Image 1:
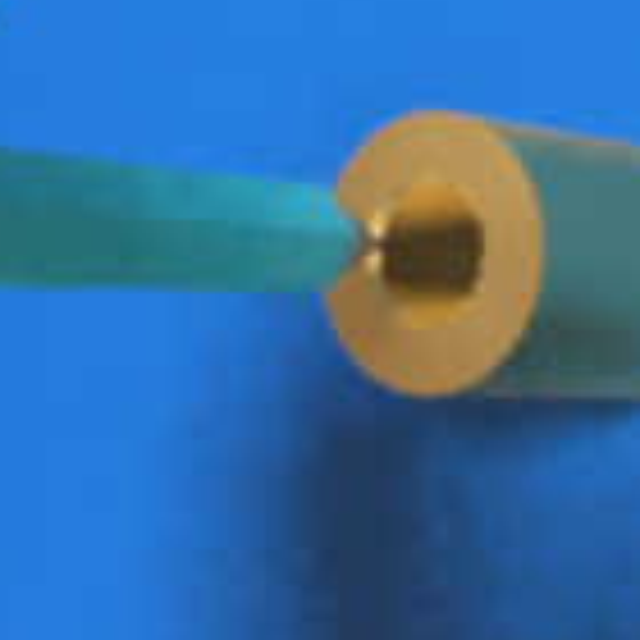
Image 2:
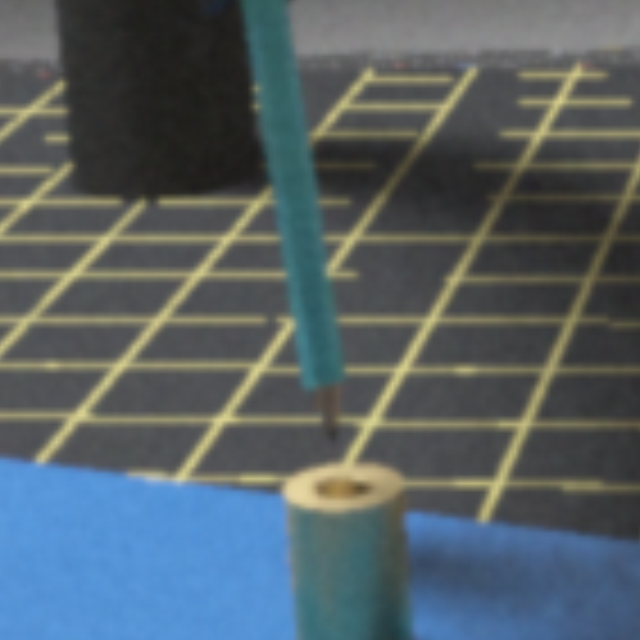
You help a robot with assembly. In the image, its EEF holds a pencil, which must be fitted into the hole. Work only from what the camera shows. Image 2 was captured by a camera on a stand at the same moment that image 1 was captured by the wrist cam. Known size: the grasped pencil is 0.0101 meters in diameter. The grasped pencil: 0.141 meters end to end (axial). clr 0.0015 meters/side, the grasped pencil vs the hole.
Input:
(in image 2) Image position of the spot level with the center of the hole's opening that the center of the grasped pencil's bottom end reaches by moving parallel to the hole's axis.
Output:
(337, 482)
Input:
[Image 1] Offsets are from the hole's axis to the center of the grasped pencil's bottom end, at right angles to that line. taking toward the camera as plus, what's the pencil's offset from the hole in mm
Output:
+3.3 mm
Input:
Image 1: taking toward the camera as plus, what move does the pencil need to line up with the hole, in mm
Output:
-3.3 mm
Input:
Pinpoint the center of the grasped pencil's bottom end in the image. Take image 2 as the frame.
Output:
(334, 442)
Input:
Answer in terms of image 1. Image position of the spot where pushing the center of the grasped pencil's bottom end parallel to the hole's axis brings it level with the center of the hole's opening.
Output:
(450, 251)
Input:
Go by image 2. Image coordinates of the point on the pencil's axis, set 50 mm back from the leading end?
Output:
(300, 229)
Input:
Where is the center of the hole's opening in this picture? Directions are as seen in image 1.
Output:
(423, 252)
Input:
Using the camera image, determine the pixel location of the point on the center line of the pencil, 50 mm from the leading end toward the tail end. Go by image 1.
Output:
(41, 222)
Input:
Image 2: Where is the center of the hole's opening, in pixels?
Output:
(343, 486)
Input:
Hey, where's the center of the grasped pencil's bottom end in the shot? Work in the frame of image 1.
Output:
(379, 244)
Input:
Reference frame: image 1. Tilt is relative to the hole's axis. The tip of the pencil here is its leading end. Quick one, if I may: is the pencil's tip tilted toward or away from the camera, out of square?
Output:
Away
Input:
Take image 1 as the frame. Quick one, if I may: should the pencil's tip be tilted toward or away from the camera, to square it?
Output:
Toward
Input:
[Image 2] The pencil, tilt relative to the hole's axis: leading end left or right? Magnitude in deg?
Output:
right, 5 degrees
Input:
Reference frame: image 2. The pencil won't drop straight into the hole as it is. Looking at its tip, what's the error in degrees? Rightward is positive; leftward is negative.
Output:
+5°
